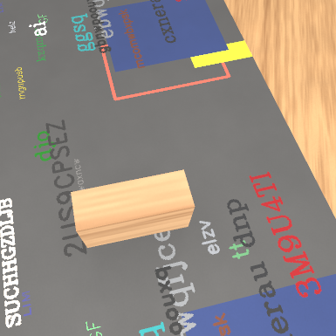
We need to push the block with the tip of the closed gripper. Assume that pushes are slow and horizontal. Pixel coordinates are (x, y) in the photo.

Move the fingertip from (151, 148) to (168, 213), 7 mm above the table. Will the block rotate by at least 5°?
Yes.
